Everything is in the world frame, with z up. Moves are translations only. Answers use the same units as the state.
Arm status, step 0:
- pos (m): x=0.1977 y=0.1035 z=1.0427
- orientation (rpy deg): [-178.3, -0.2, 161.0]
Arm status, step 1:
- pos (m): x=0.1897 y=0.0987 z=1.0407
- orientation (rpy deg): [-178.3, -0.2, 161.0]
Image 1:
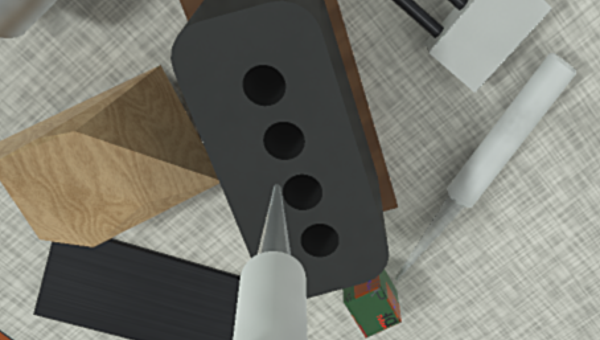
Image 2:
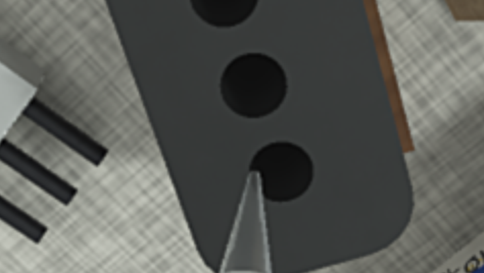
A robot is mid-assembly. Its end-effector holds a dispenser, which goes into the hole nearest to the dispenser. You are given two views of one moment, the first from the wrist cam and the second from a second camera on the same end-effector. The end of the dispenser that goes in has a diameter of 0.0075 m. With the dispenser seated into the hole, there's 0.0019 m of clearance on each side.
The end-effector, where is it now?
x=0.1897 y=0.0987 z=1.0407
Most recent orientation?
[-178.3, -0.2, 161.0]
